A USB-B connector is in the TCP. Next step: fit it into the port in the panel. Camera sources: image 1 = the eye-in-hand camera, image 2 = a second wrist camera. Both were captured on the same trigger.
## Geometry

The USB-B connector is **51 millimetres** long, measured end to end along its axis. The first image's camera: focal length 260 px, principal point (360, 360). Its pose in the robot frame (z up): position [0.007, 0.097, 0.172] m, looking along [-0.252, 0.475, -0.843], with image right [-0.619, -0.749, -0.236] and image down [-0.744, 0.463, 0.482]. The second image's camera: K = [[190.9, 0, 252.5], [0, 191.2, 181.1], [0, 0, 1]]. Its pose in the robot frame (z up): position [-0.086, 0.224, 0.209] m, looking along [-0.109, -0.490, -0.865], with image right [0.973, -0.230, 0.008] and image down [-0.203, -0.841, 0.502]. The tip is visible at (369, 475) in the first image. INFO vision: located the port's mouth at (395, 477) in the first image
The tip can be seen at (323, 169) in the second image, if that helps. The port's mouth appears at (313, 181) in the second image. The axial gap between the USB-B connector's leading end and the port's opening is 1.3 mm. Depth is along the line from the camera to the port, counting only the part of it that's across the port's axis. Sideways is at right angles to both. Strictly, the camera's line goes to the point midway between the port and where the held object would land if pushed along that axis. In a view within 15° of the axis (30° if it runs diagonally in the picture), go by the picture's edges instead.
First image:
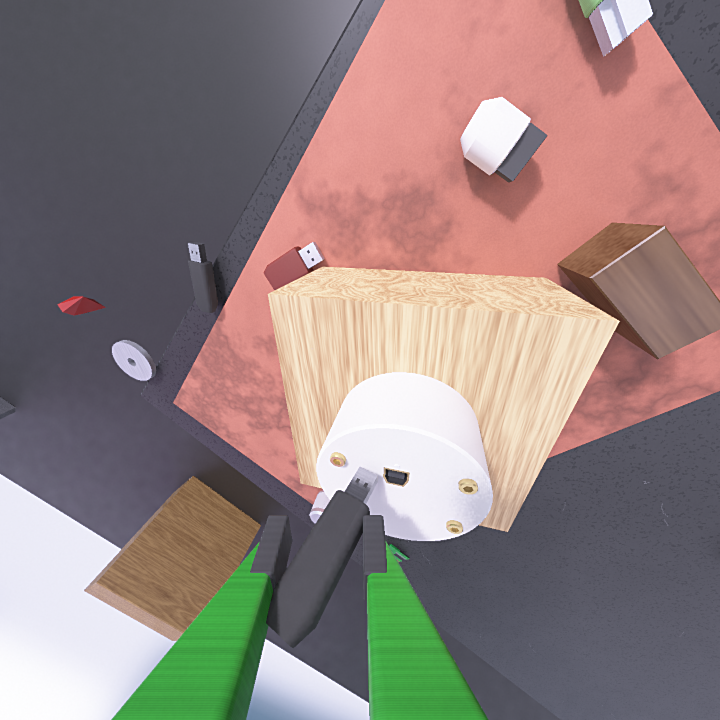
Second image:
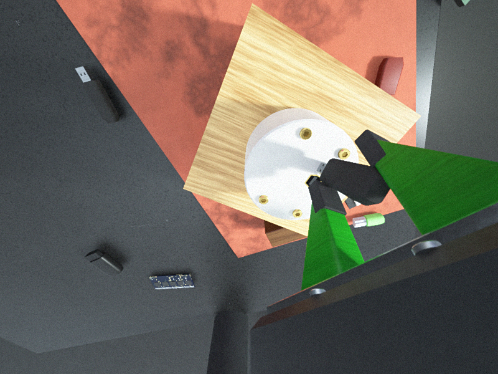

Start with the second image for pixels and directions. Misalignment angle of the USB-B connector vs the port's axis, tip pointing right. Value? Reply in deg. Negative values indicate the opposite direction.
-11
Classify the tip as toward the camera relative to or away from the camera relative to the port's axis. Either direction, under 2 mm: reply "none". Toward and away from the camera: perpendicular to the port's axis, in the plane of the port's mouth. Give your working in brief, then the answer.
The second image: tip at (323, 169), port at (313, 181)
The first image: tip at (369, 475), port at (395, 477)
Let g be the gap along the axis, d the offset away from the second image's camera, and s the offset to the right in the second image
s ≈ 9.1 mm
In the second image it looks -3.9 mm out along the axis: 0.57 g + 0.82 d - 0.05 s = -3.9
In the first image it looks 1.3 mm out along the axis: 0.8 g - 0.53 d - 0.26 s = 1.3
Solving: g = 1.2 mm, d = -5.1 mm
Final answer: Toward
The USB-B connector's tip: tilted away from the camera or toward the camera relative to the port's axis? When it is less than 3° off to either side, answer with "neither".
Away
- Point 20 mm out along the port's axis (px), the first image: (388, 530)
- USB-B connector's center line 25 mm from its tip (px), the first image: (333, 538)
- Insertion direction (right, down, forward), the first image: [0.24, -0.48, 0.84]
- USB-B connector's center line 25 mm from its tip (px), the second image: (343, 176)
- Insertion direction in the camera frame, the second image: [-0.01, -0.50, 0.86]
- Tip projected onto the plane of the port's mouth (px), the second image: (323, 168)
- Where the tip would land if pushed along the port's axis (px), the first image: (369, 472)
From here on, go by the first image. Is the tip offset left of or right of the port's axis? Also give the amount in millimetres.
Left, 10.4 mm
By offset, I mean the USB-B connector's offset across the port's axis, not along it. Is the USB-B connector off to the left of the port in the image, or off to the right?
It's off to the left.
